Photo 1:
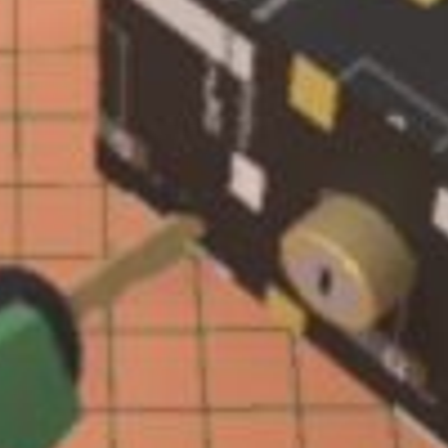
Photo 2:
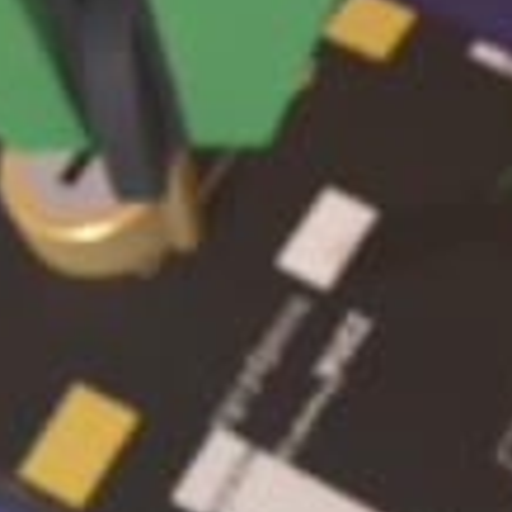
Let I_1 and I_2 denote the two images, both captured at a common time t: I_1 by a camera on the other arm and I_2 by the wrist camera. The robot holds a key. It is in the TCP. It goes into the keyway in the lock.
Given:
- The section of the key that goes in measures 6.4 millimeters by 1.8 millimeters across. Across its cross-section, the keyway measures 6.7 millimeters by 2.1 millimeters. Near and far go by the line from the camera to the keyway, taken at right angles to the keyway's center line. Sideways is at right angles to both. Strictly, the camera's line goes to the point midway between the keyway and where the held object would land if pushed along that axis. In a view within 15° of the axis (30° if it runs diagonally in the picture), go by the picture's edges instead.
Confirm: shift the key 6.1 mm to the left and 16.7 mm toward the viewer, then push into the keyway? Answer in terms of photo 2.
No. That move goes the wrong way. Swing the key's back end 3° to the left and 4° away from the viewer, pivoting on its tip. Roll it 31° clockwise, as seen from its back end. Move the key 6.1 mm to the left and 16.7 mm away from the viewer. Then push it straight in.
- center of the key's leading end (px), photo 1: x=199, y=223
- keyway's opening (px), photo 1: x=325, y=281
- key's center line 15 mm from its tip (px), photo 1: x=117, y=279
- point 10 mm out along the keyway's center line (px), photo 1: x=277, y=323
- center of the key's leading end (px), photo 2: x=188, y=228
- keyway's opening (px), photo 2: x=83, y=158
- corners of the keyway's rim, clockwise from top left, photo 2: x=93, y=127, x=111, y=135, x=72, y=189, x=55, y=181
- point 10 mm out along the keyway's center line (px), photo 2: x=57, y=105
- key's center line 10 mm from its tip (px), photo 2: x=177, y=179
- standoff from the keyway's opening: 7.9 mm
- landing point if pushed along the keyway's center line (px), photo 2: x=204, y=266
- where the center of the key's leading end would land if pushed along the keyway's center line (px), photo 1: x=237, y=191
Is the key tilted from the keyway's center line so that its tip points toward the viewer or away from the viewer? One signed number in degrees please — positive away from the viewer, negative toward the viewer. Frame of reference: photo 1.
-2
